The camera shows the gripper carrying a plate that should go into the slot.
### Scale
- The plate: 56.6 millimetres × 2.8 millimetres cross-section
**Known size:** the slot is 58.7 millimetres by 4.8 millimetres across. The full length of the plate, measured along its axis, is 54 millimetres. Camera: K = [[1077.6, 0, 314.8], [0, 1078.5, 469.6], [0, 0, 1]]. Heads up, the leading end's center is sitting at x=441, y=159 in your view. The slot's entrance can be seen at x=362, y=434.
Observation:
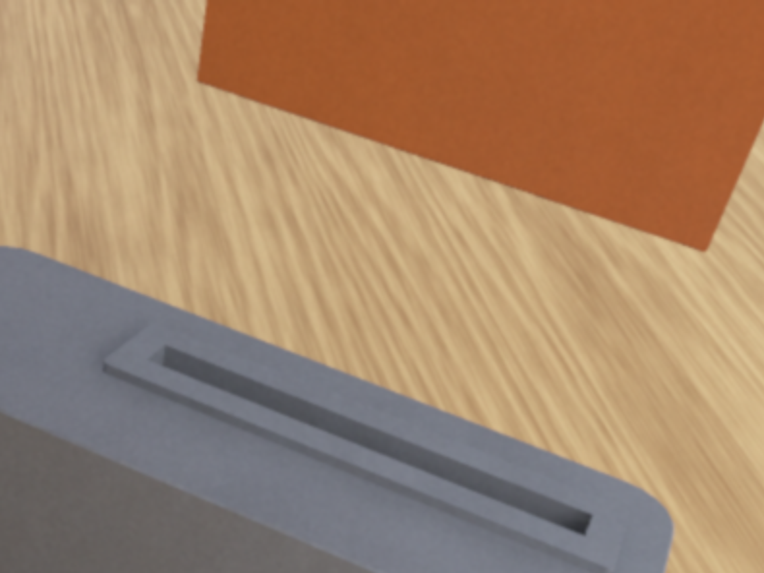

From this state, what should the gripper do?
It's lined up and straight, so push it straight in.
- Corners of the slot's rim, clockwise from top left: x=146, y=359, x=165, y=344, x=592, y=514, x=585, y=536
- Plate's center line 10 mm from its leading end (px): x=467, y=63
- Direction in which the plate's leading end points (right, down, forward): [-0.19, 0.79, 0.58]
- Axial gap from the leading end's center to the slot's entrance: 36 mm
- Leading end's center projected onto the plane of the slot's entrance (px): x=367, y=436
